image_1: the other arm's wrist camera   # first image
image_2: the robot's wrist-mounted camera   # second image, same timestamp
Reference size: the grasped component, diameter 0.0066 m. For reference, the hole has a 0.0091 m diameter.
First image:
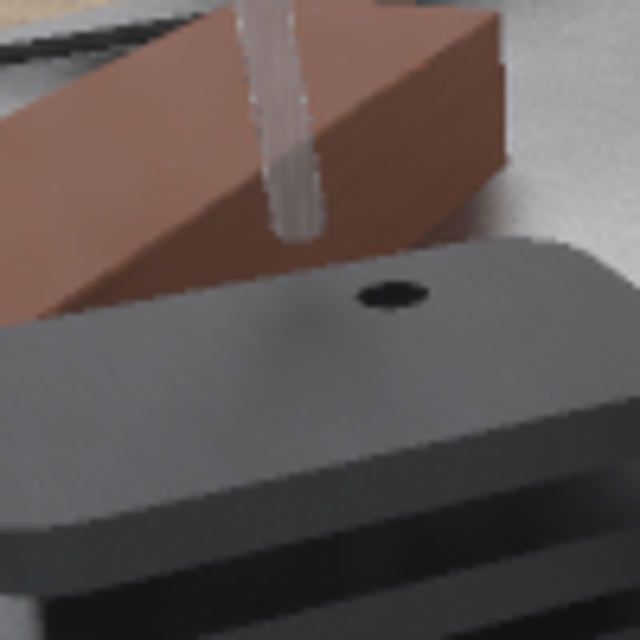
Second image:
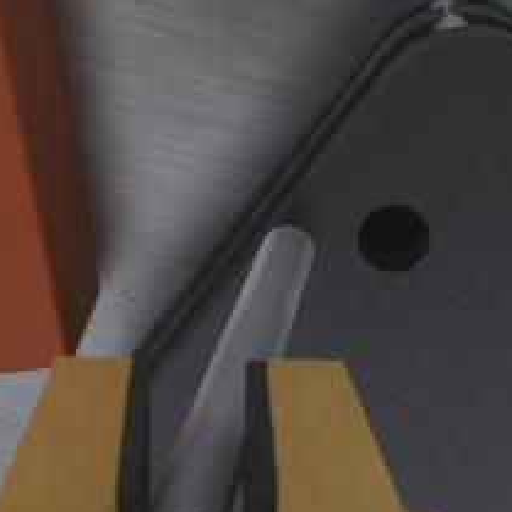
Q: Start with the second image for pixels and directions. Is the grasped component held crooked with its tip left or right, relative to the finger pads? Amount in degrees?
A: Right, 9.2 degrees
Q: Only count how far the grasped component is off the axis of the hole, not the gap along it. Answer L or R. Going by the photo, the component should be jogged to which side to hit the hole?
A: R
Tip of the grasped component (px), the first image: (300, 232)
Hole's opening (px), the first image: (392, 295)
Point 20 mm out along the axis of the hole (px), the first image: (382, 140)
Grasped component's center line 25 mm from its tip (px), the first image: (267, 34)
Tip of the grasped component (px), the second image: (287, 250)
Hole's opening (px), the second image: (393, 238)
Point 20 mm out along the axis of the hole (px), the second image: (400, 290)
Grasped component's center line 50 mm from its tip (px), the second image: (227, 410)
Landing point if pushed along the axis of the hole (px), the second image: (288, 236)
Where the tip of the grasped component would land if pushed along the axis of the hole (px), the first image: (304, 277)
